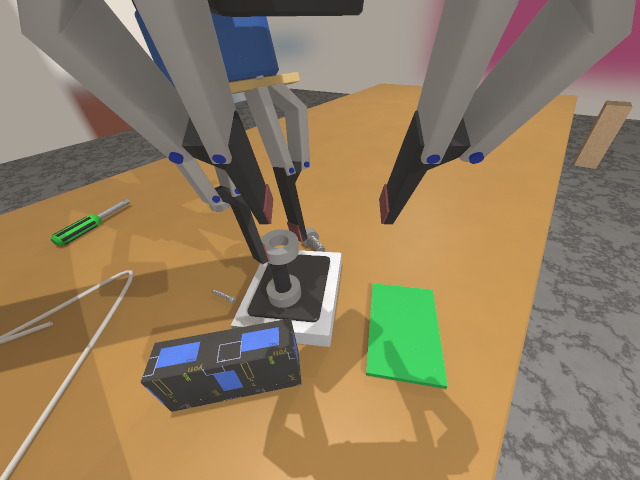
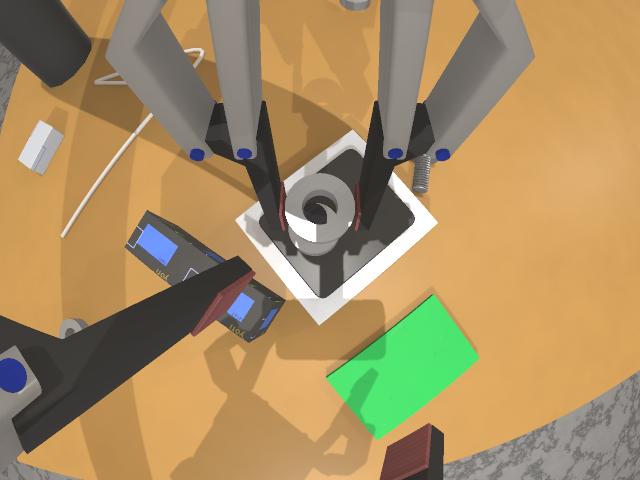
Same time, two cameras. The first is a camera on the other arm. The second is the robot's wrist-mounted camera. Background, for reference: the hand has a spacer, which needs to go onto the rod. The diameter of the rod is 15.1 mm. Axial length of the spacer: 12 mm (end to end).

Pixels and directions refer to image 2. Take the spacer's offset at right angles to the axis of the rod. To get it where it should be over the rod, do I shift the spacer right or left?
left

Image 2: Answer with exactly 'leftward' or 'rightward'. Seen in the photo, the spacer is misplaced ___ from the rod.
rightward

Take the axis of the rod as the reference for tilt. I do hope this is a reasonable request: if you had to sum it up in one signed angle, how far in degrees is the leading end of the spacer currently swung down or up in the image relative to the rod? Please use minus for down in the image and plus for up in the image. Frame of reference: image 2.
+4°

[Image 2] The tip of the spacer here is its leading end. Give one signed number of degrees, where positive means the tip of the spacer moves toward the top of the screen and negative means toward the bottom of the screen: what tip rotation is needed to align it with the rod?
-4
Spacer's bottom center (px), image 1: [280, 251]
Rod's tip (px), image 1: [278, 265]
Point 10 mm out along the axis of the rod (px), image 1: [276, 256]
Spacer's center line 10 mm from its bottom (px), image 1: [279, 242]
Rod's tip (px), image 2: [312, 216]
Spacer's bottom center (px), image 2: [320, 211]
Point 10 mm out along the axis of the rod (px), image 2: [311, 211]
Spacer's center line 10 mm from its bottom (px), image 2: [320, 207]
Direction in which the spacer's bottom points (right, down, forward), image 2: [0.00, 0.10, 1.00]
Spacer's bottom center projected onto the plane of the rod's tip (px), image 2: [320, 218]
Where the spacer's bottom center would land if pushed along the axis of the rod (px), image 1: [282, 263]

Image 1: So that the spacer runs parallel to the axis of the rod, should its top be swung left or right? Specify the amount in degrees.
3° left
